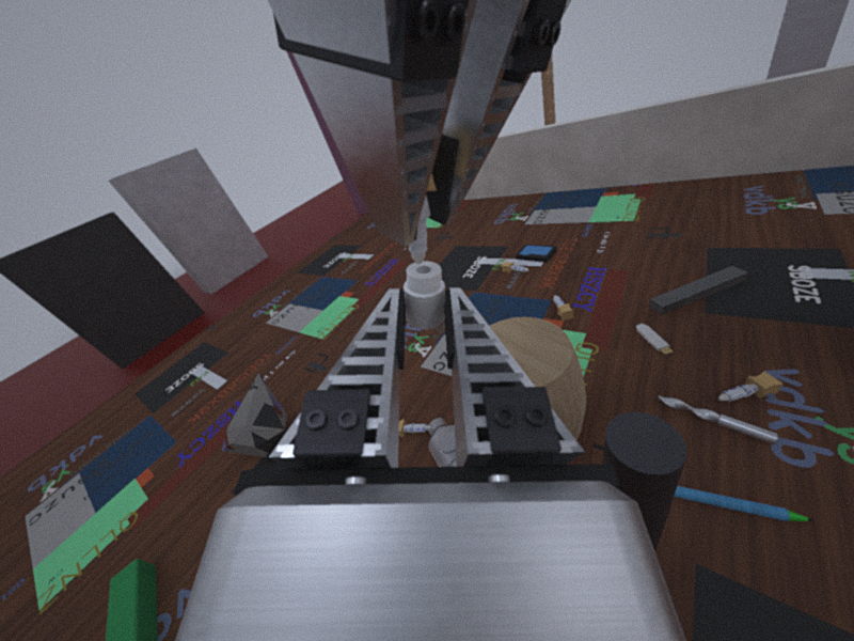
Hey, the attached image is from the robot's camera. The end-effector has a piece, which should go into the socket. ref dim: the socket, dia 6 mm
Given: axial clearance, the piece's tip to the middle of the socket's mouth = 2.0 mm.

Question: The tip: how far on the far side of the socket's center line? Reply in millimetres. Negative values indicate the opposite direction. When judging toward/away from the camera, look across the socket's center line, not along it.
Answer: 1.9

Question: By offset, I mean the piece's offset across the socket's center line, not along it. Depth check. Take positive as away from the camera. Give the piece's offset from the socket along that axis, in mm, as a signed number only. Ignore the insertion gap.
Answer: +1.9

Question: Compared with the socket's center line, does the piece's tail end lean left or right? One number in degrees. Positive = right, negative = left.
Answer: 0

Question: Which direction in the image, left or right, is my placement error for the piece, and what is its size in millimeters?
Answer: Left, 1.9 mm

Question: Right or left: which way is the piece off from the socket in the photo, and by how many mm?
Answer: Left, 1.9 mm

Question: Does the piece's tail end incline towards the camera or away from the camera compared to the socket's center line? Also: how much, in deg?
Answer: 0 degrees
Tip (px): (418, 262)
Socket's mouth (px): (423, 269)
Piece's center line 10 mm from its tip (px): (417, 238)
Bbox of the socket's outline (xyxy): [416, 265, 431, 273]
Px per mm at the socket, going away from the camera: 1.3
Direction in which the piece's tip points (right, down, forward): [0.03, 0.79, 0.61]
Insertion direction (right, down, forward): [0.02, 0.79, 0.62]
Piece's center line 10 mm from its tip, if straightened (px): (417, 238)
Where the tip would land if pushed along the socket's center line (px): (418, 267)
